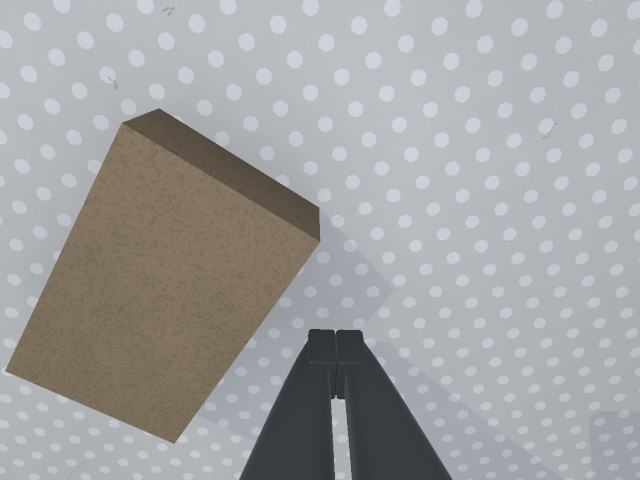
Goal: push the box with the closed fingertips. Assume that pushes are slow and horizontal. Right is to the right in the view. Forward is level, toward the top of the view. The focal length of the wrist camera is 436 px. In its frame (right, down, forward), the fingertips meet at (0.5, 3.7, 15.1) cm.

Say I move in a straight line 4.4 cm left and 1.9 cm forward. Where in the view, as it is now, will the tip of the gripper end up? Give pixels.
(200, 300)

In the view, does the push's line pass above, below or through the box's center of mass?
Through it

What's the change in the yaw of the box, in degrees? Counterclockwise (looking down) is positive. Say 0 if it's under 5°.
0
